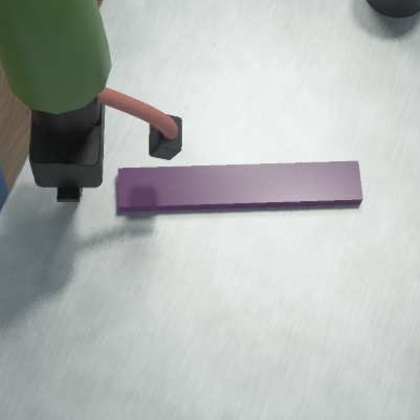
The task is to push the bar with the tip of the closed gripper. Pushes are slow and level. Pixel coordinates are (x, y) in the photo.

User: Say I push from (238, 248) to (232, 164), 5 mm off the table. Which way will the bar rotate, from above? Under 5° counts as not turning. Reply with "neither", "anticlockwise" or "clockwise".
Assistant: clockwise
